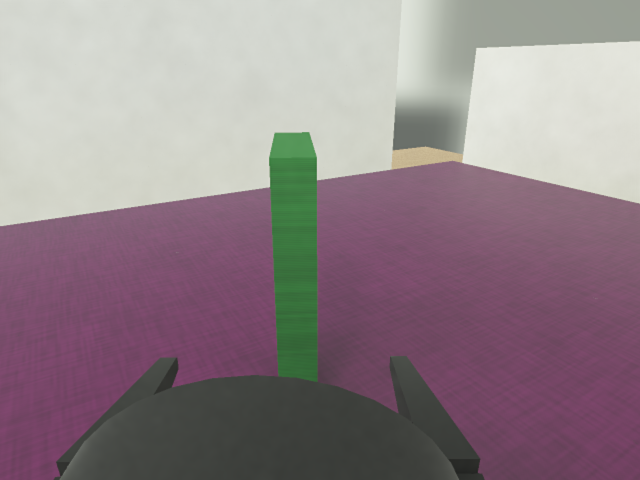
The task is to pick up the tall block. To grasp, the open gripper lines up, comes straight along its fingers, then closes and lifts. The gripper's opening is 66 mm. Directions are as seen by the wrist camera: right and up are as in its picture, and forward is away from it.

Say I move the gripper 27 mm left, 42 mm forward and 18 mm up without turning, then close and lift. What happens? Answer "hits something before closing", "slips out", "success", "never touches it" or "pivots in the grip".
hits something before closing
